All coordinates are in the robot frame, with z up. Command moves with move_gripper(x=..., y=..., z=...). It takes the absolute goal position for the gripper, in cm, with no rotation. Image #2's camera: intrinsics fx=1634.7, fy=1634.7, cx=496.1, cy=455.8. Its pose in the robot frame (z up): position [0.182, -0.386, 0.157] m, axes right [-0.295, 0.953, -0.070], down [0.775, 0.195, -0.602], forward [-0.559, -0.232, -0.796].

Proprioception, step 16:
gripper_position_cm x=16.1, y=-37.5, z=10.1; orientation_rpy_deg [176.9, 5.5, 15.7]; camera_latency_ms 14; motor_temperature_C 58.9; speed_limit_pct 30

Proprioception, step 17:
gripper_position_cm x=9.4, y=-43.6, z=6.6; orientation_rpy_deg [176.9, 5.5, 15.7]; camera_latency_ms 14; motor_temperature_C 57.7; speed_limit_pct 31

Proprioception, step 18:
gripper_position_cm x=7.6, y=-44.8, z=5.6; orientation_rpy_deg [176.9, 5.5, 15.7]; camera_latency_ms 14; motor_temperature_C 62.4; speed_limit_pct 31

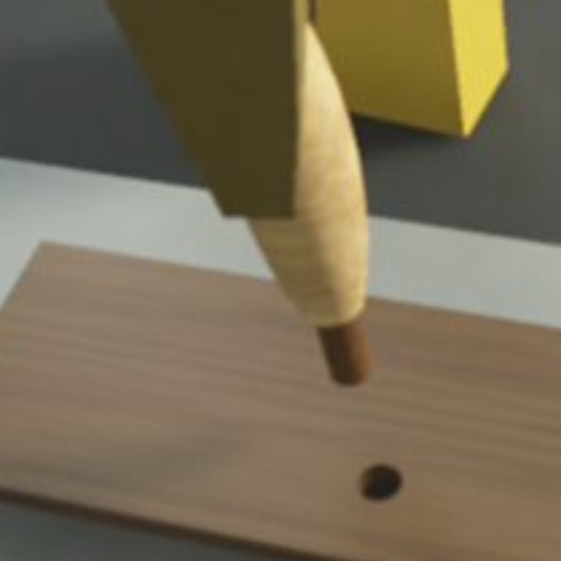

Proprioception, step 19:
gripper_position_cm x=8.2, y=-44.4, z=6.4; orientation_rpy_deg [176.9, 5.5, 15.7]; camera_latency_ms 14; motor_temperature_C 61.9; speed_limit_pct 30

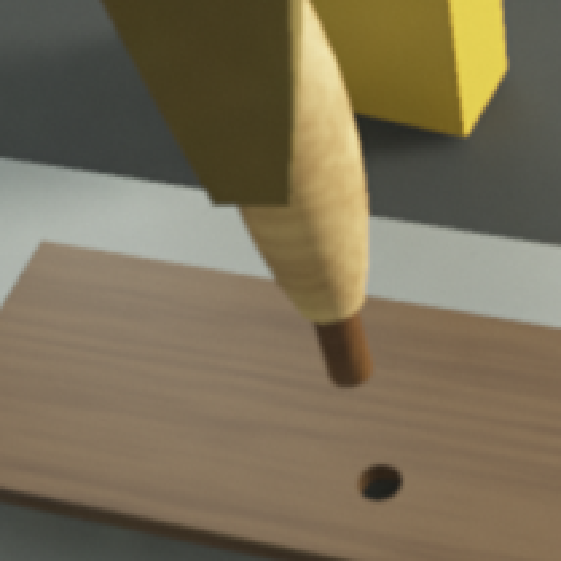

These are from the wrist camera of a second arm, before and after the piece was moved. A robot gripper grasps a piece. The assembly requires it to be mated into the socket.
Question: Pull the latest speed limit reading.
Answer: 30%
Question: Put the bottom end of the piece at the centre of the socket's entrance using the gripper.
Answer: move_gripper(x=8.3, y=-44.3, z=4.7)
